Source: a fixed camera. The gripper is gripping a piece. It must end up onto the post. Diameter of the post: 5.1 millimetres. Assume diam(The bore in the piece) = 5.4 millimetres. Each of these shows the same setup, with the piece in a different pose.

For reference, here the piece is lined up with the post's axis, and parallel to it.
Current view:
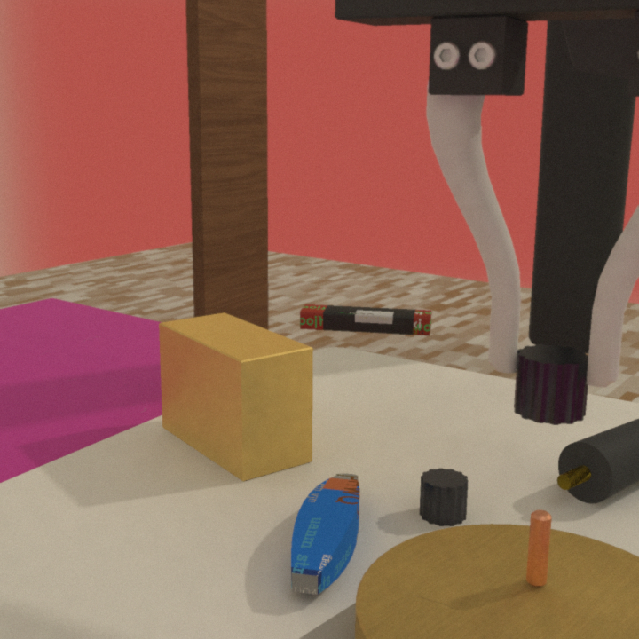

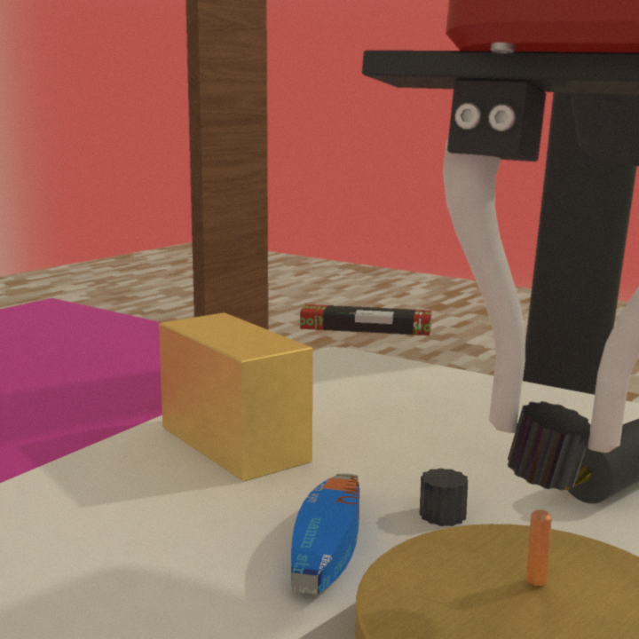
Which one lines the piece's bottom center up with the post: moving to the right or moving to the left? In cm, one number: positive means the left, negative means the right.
-0.08
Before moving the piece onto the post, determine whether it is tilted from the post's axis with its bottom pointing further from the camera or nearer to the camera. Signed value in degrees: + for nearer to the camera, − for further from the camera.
-3
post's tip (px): (541,513)
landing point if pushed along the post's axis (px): (537,517)
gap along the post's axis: 1.25 cm

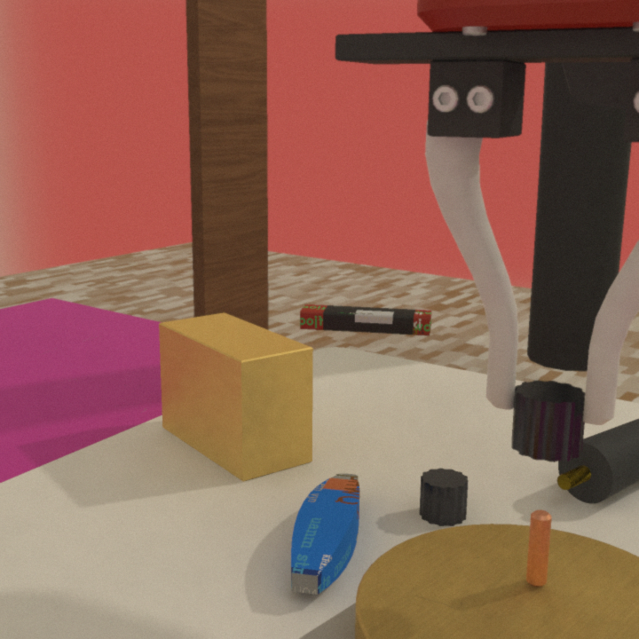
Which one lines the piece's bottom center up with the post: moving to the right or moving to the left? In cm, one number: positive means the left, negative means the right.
0.00
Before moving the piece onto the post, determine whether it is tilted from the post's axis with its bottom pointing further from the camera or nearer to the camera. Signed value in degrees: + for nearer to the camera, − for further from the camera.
0
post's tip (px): (541,513)
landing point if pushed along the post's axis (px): (541,513)
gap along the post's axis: 1.74 cm
